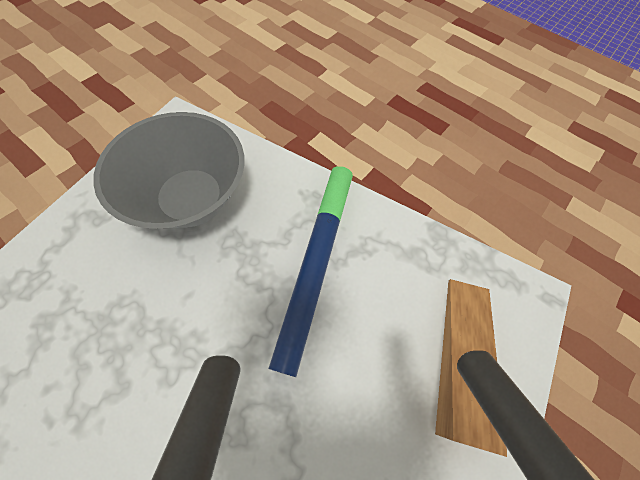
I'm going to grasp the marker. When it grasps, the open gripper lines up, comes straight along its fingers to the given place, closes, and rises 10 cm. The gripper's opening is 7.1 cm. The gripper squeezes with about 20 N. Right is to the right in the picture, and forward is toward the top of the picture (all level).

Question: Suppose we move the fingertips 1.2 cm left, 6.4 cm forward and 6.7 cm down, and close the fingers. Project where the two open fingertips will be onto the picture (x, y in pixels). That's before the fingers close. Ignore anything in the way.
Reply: (253, 258) and (369, 258)

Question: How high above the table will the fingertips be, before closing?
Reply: 1.5 cm

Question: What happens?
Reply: It slips out of the fingers as they lift.

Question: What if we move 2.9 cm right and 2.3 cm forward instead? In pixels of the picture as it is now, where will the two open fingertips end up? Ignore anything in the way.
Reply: (328, 295) and (517, 293)

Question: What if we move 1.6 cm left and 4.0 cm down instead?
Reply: (222, 370) and (381, 366)

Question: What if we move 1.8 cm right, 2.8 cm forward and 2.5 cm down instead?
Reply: (300, 300) and (458, 298)
